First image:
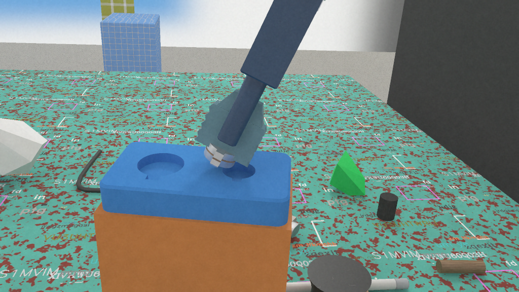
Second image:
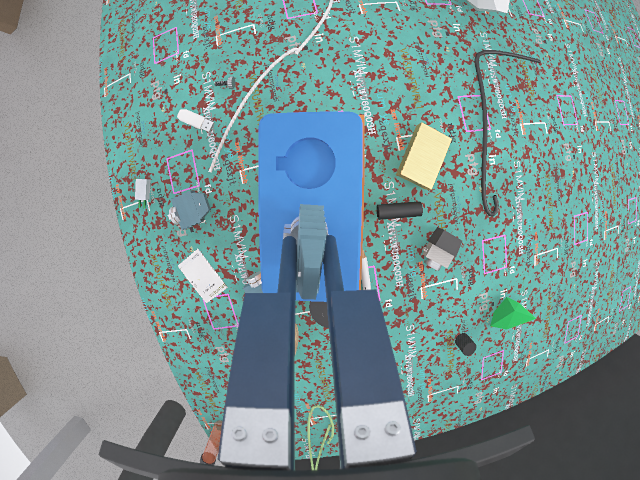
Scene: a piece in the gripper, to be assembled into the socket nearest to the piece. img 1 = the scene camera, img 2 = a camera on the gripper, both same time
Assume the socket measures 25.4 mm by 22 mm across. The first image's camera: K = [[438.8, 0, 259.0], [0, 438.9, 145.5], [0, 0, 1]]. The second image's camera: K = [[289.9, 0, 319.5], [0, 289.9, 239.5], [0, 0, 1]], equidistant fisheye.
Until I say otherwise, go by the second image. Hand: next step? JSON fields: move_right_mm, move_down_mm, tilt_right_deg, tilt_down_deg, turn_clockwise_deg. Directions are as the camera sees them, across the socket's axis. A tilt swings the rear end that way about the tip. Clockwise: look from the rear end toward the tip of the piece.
{"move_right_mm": -0.6, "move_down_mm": 13.8, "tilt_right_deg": -7, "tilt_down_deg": -23, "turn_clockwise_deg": -6}
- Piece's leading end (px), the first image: (218, 159)
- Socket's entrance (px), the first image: (238, 170)
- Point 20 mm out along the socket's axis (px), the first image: (239, 143)
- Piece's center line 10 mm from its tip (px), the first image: (224, 146)
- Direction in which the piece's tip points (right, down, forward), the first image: [-0.44, 0.84, 0.32]
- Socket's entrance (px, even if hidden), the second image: (309, 249)
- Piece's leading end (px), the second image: (308, 229)
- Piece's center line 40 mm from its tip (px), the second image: (310, 274)
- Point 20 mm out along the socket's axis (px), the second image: (304, 258)
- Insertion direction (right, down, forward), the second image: [0.08, -0.19, 0.98]
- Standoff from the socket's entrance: 0.007 m
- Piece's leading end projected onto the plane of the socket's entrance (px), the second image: (310, 227)
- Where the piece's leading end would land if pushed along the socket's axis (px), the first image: (218, 168)

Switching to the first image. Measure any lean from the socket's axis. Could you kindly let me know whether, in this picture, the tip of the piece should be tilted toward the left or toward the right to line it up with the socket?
The tip should be tilted toward the right.

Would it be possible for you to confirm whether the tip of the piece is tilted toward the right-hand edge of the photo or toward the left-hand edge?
It is tilted toward the left-hand edge.

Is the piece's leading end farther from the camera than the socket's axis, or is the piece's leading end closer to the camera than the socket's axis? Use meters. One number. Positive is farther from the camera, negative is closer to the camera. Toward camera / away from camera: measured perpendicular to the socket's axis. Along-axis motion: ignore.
0.002

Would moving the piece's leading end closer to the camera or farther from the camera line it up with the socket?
Closer
